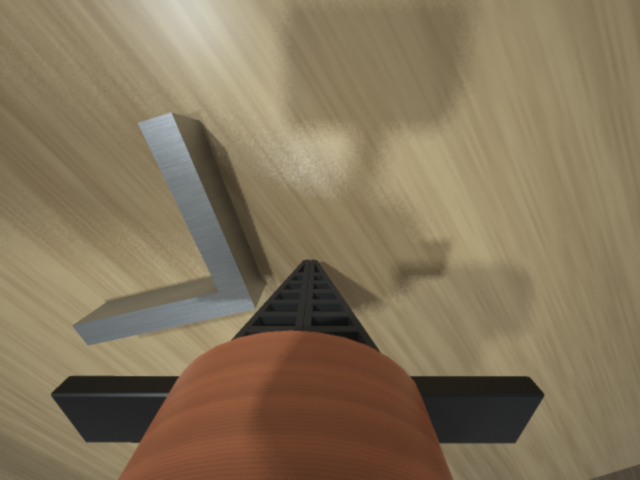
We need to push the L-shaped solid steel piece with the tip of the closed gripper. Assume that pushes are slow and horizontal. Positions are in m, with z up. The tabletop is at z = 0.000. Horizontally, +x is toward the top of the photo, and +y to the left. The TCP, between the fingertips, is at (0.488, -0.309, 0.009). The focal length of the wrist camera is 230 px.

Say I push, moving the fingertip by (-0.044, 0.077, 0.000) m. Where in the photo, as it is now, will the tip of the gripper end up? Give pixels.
(202, 323)

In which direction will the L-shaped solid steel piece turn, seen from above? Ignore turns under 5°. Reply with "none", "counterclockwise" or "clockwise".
clockwise

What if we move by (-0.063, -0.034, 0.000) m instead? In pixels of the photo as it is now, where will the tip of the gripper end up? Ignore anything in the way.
(358, 345)

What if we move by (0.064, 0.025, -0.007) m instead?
(265, 160)
